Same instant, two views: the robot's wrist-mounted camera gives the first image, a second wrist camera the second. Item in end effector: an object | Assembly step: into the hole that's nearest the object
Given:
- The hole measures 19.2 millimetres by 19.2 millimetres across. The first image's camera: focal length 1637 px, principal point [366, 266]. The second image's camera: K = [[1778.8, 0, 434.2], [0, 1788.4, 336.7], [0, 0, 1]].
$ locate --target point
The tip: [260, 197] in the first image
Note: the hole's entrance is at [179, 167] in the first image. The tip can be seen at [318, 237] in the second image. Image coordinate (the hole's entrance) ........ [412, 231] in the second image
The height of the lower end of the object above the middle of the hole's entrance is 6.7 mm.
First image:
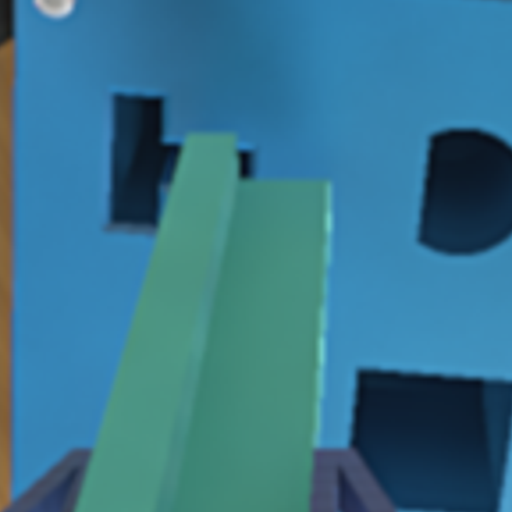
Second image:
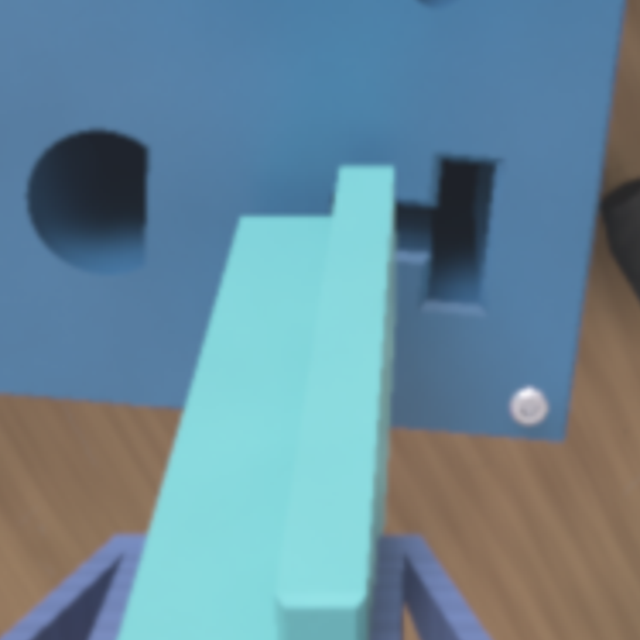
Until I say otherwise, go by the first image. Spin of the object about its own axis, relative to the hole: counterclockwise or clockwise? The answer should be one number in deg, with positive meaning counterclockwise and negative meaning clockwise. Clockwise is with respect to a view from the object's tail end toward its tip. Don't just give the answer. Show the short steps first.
Across its tip, its midline runs from [196, 197] to [325, 197]
Matched to the hole, that would run from [196, 191] to [324, 202]
So it's rolled about 6° counterclockwise
=> 6
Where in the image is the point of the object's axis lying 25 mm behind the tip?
[248, 274]
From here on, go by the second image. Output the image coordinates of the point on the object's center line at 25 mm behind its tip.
[305, 317]
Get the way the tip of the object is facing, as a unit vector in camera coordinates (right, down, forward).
[0.00, -0.40, 0.92]
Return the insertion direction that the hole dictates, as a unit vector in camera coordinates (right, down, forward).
[0.00, -0.40, 0.92]
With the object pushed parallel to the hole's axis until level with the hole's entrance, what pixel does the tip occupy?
[321, 218]
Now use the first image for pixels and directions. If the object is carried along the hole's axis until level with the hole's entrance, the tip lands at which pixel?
[263, 178]
